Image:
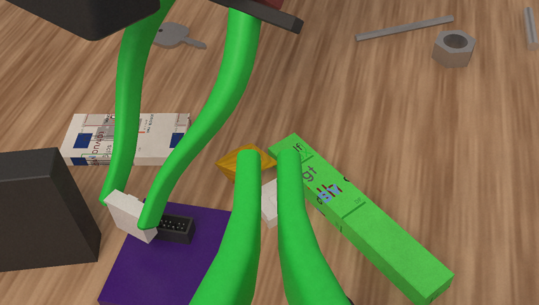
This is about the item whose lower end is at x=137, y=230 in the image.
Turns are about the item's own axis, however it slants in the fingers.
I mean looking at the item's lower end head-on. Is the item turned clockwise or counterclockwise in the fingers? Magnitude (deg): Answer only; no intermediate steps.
clockwise, 5 deg
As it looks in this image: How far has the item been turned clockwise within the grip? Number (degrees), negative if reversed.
-5
